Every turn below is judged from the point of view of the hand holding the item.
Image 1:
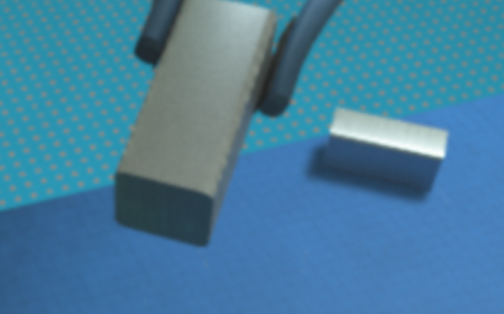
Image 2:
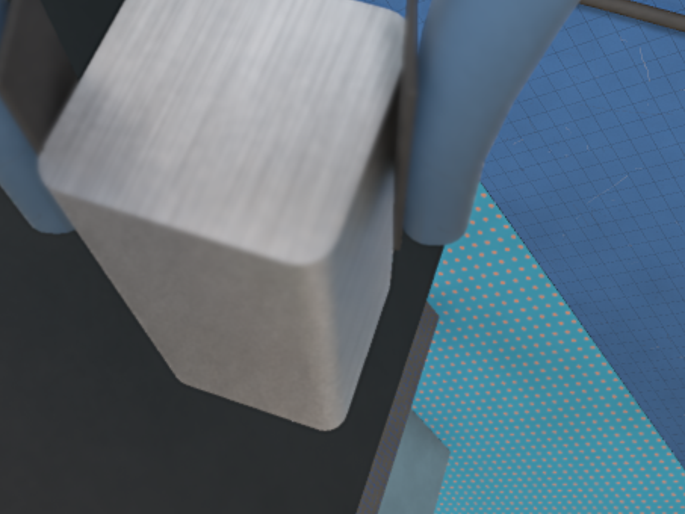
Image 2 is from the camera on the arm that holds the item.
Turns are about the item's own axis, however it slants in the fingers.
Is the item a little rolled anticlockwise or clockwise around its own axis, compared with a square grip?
clockwise
